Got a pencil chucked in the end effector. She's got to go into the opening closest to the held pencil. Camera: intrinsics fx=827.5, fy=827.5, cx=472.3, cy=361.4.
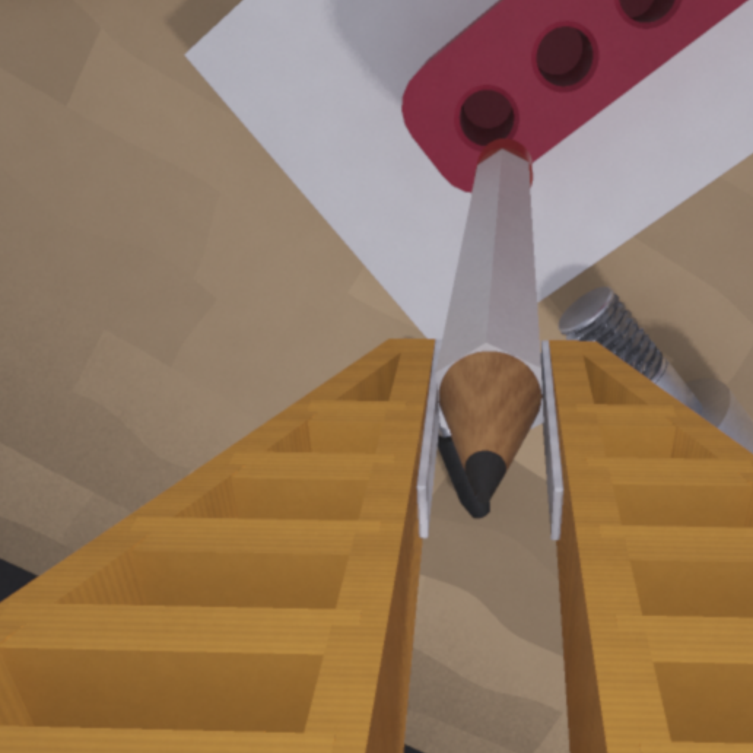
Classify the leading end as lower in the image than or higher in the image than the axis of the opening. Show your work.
Leading end at x=504, y=165, opening at x=486, y=119
Gap along the axis ≈ 32.2 mm
Pushed straight in, it lands at x=503, y=137
Its miss has a component of 18.1 px toward the bottom of the picture
Scale that way ≈ 4.41 px/mm
Offset = 18.1 / 4.41 = 4.1 mm
Answer: lower
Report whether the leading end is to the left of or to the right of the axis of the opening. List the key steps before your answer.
Leading end at x=504, y=165, opening at x=486, y=119
Gap along the axis ≈ 32.2 mm
Pushed straight in, it lands at x=503, y=137
Its miss has a component of 17.0 px to the right
Scale that way ≈ 4.3 px/mm
Offset = 17.0 / 4.3 = 4.0 mm
Answer: right
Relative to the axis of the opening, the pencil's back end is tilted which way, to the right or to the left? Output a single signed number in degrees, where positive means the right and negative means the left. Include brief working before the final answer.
Leading end at x=504, y=165
50 mm back along its center line: x=500, y=239
If it were straight, that would be at x=508, y=237
The difference has a component of 7.9 px to the left
At about 6.97 px/mm, that's 7.9 / 6.97 = 1.1 mm
Its back end leans asin(1.1 / 50) = 1° that way, so its leading end points to the right
Answer: -1
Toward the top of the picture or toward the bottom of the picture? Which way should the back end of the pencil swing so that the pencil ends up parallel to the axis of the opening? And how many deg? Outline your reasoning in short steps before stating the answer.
Leading end at x=504, y=165
50 mm back along its center line: x=500, y=239
If it were straight, that would be at x=508, y=237
The difference has a component of 2.7 px toward the bottom of the picture
At about 6.76 px/mm, that's 2.7 / 6.76 = 0.4 mm
Its back end leans asin(0.4 / 50) = 0° that way
Answer: 0°
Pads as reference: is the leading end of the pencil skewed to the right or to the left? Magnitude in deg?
1° right
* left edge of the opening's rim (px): x=459, y=118
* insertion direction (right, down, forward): [0.03, -0.42, 0.91]
